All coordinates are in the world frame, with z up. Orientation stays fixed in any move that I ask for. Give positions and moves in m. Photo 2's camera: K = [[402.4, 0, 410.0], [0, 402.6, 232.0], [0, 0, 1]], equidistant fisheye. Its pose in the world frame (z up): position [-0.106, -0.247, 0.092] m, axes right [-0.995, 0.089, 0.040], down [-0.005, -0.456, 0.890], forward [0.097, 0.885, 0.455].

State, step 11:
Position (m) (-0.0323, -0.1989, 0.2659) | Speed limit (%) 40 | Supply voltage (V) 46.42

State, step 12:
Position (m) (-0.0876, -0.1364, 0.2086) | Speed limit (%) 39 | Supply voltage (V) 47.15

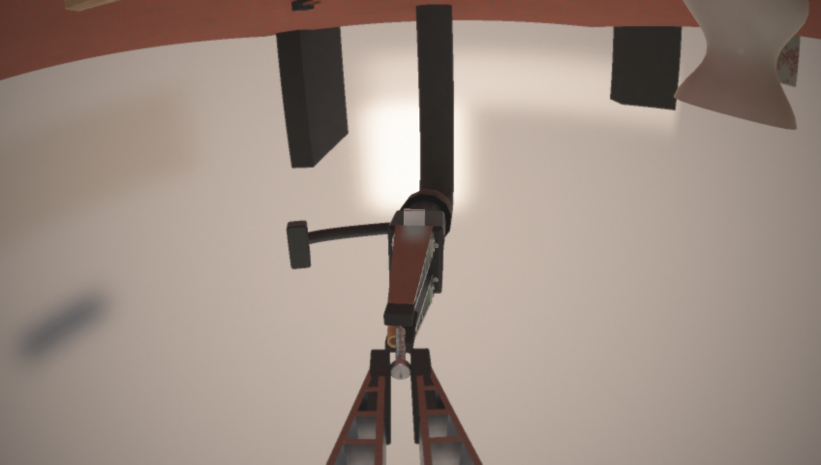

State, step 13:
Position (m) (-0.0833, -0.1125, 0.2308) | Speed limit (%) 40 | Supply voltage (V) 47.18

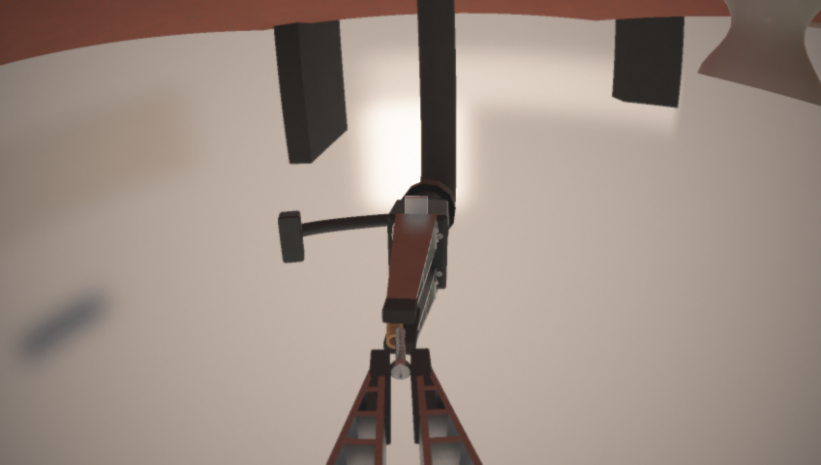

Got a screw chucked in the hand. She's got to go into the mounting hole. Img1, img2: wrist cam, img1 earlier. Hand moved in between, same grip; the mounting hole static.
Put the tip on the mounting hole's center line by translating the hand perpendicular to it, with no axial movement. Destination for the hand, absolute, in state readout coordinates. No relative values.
(-0.0799, -0.1141, 0.2402)

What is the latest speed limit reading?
40%

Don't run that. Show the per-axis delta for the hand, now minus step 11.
(-0.0510, 0.0864, -0.0351)
